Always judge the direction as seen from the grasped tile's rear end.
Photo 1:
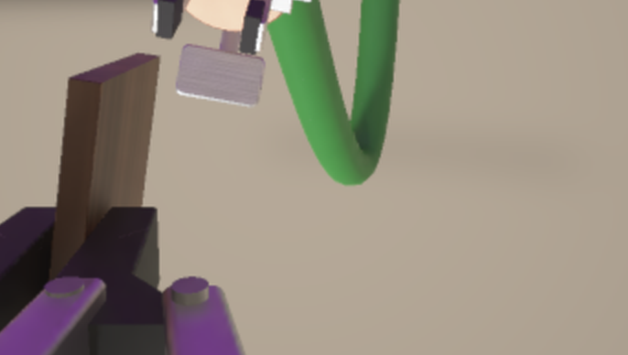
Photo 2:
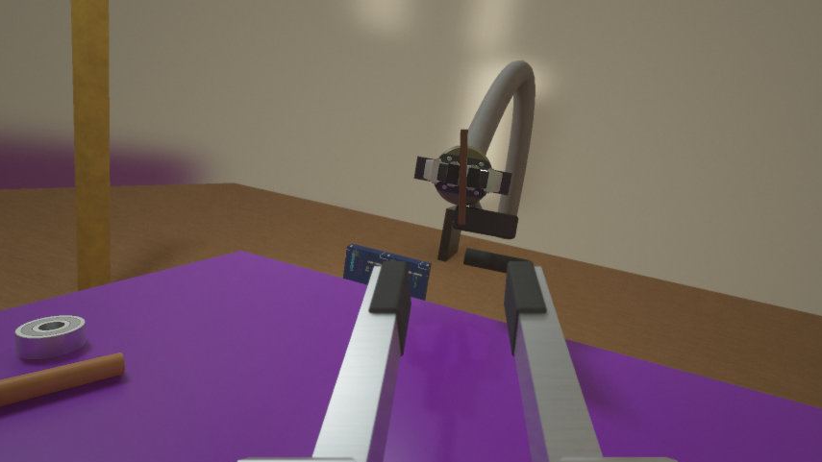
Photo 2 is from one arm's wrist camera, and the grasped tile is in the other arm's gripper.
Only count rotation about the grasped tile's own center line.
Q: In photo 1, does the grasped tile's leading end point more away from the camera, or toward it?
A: away
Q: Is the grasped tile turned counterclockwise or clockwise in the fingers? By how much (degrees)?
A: 8.8° clockwise
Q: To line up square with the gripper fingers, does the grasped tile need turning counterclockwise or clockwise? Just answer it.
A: counterclockwise
